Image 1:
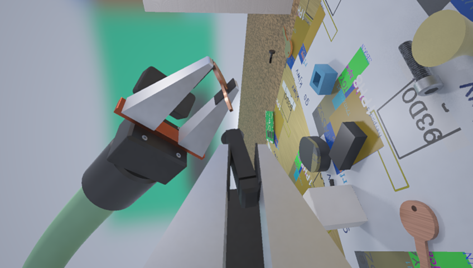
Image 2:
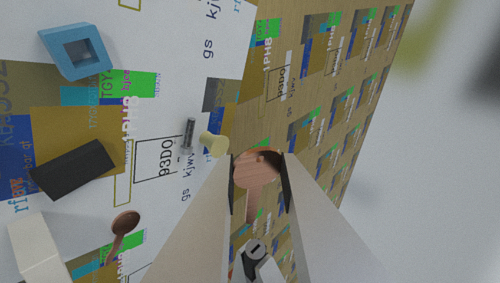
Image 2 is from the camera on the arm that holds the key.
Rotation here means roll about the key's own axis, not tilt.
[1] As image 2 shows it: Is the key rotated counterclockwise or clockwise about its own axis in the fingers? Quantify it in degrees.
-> Counterclockwise, 18°
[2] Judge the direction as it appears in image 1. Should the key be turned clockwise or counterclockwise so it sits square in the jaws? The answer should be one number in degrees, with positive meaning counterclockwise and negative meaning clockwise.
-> 18
